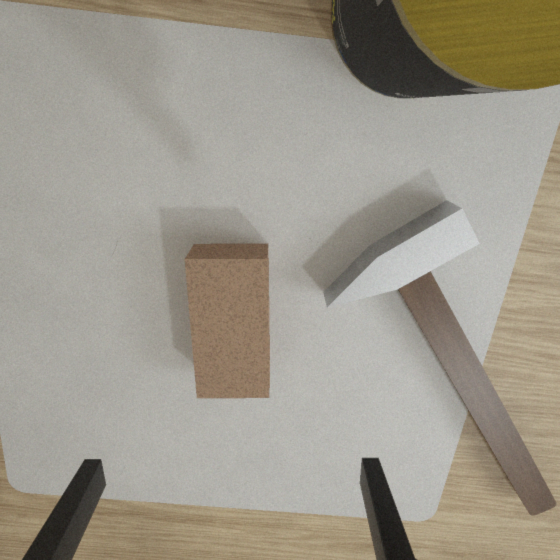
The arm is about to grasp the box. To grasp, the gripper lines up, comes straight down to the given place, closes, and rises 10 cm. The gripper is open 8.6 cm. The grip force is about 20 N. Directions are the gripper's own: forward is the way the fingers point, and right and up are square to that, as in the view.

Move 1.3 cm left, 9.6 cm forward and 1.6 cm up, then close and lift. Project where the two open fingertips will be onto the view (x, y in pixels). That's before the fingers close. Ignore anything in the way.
[142, 307] and [305, 306]

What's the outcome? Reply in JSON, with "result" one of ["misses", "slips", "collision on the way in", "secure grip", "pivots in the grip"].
{"result": "secure grip"}

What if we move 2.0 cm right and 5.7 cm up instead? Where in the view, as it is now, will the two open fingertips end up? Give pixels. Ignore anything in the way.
[142, 319] and [440, 318]
